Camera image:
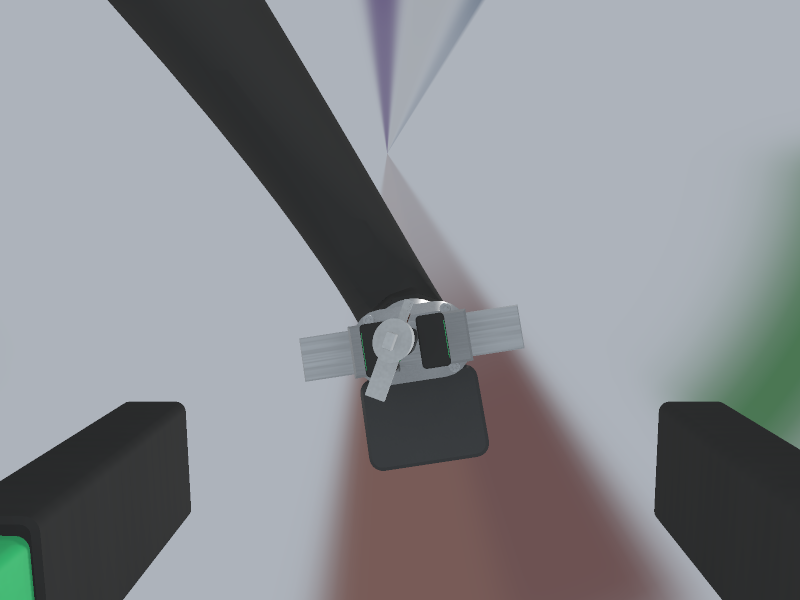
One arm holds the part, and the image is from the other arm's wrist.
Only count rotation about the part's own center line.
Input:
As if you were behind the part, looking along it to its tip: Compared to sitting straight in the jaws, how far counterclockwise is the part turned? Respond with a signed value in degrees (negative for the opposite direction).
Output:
28
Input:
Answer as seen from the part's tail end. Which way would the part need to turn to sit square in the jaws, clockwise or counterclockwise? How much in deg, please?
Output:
clockwise, 28°
